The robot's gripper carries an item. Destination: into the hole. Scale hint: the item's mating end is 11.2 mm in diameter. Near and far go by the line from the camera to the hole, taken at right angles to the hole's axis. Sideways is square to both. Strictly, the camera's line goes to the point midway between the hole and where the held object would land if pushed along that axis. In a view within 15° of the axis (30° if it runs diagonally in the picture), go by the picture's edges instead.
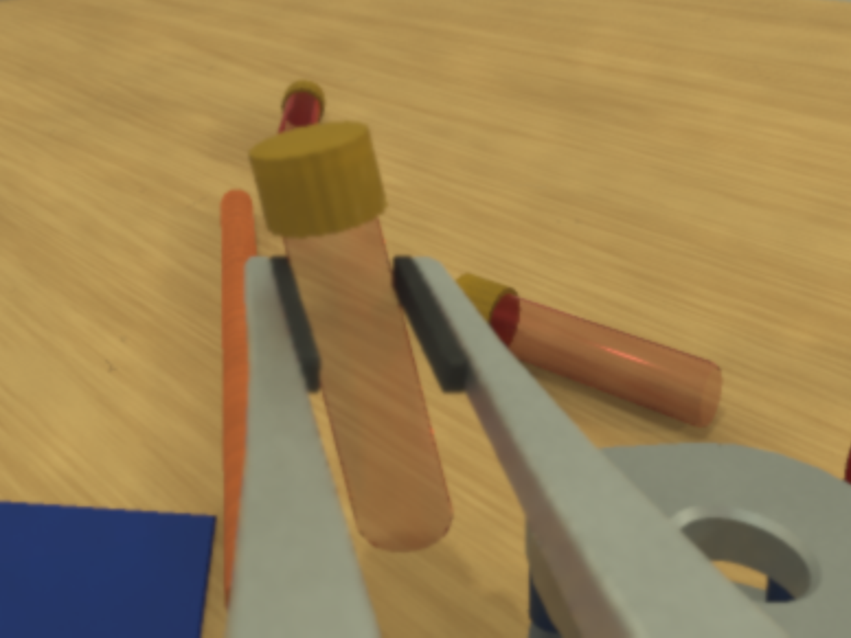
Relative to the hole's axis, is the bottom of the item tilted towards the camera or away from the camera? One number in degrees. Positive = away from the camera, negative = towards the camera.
-4
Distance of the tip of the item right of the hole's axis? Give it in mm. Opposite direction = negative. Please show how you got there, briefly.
Bottom at (406, 524), hole at (741, 551)
Gap along the axis ≈ 2.5 mm
Pushed straight in, it lands at (406, 543)
Its miss has a component of 341.8 px left
Scale that way ≈ 9.75 px/mm
Offset = 341.8 / 9.75 = 35.1 mm
Answer: -35.1
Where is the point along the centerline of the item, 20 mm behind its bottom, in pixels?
(364, 360)
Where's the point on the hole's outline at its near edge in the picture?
(750, 593)
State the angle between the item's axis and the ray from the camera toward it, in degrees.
58
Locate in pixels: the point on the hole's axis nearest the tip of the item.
(742, 531)
